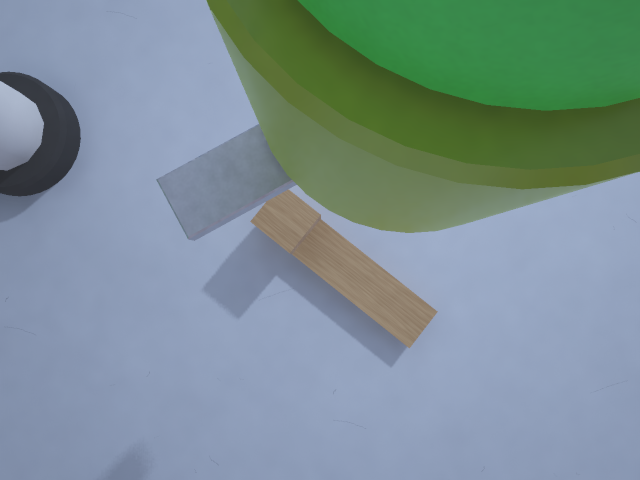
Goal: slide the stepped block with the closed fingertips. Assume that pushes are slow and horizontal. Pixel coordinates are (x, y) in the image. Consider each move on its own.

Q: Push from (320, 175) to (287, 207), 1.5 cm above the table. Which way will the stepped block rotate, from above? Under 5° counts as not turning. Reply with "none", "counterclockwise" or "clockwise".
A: counterclockwise

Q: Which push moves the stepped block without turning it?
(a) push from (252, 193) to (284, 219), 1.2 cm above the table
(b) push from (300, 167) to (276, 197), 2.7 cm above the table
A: (a)

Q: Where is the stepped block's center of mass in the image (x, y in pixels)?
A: (326, 252)

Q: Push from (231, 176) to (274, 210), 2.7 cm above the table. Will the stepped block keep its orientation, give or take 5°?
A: Yes

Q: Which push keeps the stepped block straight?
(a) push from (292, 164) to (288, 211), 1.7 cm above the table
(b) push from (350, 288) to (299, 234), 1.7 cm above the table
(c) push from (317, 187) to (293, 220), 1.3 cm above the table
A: (b)

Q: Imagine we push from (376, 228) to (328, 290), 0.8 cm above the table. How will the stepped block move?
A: It slides, and turns clockwise by about 35° (seen from above).

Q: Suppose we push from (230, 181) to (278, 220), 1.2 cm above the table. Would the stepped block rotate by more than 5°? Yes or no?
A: No

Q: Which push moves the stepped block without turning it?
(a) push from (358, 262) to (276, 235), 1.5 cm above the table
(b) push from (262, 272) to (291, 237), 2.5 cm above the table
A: (a)
